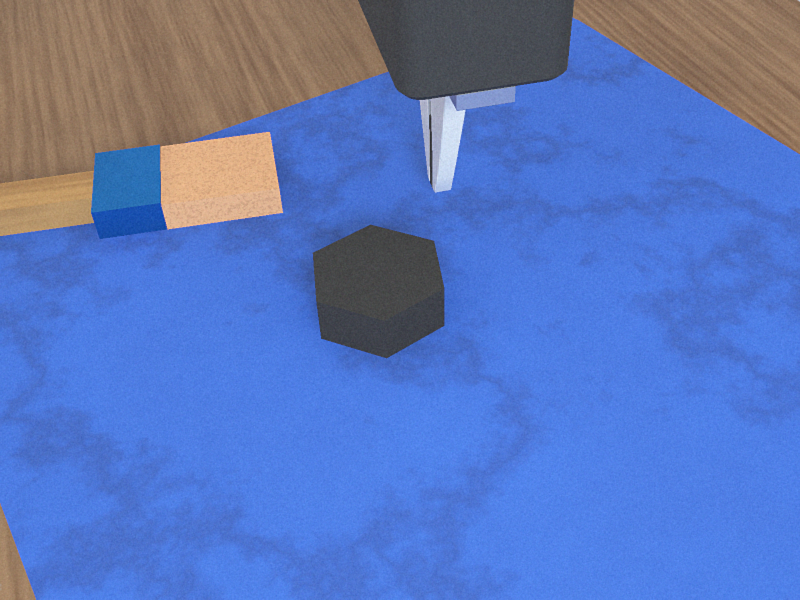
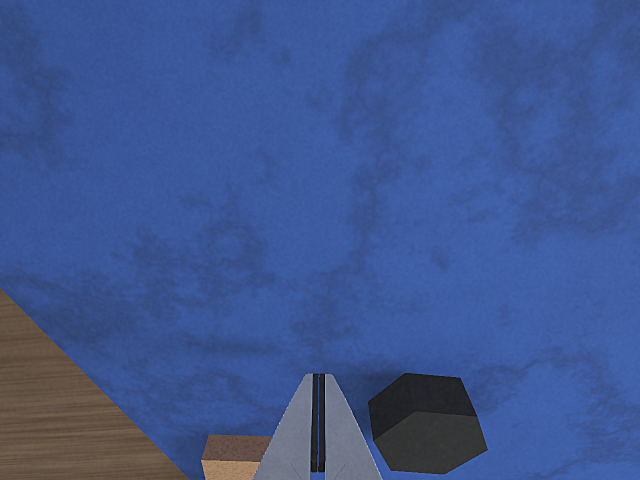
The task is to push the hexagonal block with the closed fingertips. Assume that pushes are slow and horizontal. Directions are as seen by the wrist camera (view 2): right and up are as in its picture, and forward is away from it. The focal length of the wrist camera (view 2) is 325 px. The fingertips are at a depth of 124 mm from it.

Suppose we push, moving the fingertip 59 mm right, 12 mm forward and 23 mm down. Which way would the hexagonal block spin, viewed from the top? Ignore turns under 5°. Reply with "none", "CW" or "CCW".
CW

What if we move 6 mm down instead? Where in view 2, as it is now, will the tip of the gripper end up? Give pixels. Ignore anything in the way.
(318, 392)
